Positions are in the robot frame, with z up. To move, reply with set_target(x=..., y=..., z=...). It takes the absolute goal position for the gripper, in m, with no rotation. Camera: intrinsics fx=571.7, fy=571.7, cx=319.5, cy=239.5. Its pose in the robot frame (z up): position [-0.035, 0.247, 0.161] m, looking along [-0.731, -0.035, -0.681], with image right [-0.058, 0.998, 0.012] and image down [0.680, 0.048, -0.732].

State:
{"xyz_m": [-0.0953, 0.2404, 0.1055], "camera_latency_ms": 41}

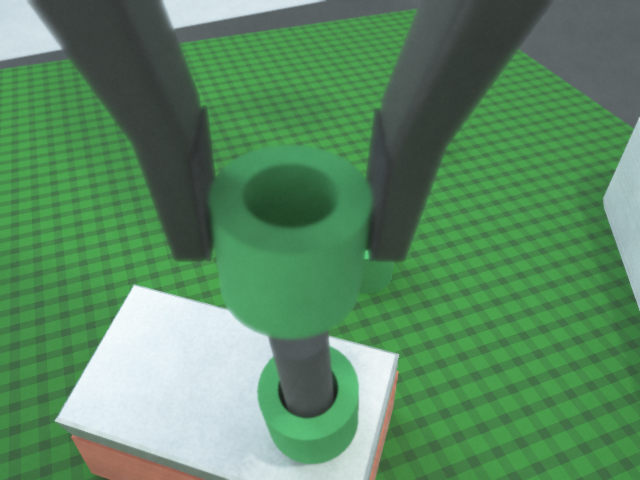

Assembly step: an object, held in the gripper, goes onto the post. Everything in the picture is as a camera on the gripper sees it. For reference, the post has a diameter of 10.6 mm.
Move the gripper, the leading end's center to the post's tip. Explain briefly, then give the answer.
Now at [-0.0953, 0.2404, 0.1055]
Move by [-0.0013, 0.0008, -0.0141]
x: -0.0953 - 0.0013 = -0.0966
y: 0.2404 + 0.0008 = 0.2412
z: 0.1055 - 0.0141 = 0.0914
Answer: set_target(x=-0.0966, y=0.2412, z=0.0914)

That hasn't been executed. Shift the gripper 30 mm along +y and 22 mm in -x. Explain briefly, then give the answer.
Now at [-0.0953, 0.2404, 0.1055]
Move by [-0.0220, 0.0300, 0.0000]
x: -0.0953 - 0.0220 = -0.1173
y: 0.2404 + 0.0300 = 0.2704
z: 0.1055 + 0.0000 = 0.1055
Answer: set_target(x=-0.1173, y=0.2704, z=0.1055)
